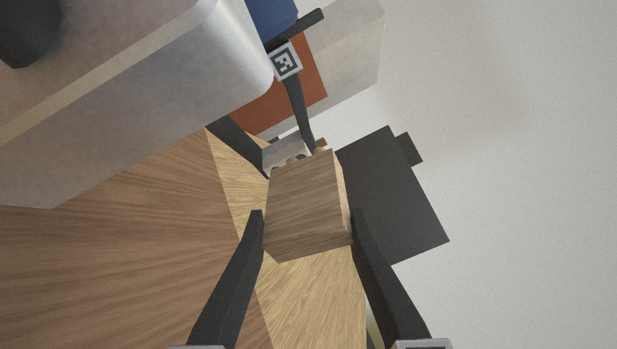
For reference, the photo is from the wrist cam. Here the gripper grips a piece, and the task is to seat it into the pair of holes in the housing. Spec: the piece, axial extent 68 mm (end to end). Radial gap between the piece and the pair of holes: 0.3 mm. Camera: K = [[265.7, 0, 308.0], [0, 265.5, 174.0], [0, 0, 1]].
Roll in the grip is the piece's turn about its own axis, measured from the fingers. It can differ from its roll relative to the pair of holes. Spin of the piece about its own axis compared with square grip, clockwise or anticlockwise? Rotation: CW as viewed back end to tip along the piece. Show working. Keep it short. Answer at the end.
Across its tip, its midline runs from [287, 163] to [325, 149]
Square in the fingers, that would run from [284, 157] to [327, 156]
So it's rolled about 24° anticlockwise
Answer: anticlockwise
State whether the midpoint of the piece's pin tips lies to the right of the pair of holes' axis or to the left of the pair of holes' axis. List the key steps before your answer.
Tip at [305, 156], pair of holes at [288, 166]
Gap along the axis ≈ 6.3 mm
Pushed straight in, it lands at [304, 151]
Its miss has a component of 18.5 px to the right
Scale that way ≈ 1.45 px/mm
Offset = 18.5 / 1.45 = 12.8 mm
Answer: right
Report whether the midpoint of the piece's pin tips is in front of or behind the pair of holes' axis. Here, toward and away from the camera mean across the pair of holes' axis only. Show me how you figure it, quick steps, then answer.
Tip at [305, 156], pair of holes at [288, 166]
Gap along the axis ≈ 6.3 mm
Pushed straight in, it lands at [304, 151]
Its miss has a component of 10.9 px toward the viewer
Scale that way ≈ 1.19 px/mm
Offset = 10.9 / 1.19 = 9.2 mm
Answer: in front
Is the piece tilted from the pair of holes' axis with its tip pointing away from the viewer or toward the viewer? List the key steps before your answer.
Tip at [305, 156]
50 mm back along its center line: [307, 216]
If it were straight, that would be at [320, 211]
The difference has a component of 2.7 px away from the viewer
At about 1.32 px/mm, that's 2.7 / 1.32 = 2.0 mm
Its back end leans asin(2.0 / 50) = 2° that way, so its tip points toward the viewer
Answer: toward
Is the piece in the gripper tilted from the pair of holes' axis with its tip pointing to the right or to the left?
right
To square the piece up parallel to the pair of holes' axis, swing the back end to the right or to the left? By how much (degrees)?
right, 8 degrees
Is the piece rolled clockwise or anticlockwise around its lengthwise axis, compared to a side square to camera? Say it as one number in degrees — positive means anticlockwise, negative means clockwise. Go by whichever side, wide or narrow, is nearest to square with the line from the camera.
24
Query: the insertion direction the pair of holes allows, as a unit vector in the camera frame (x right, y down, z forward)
[-0.16, -0.61, 0.78]
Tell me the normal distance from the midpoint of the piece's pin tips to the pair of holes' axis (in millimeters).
15.7 mm
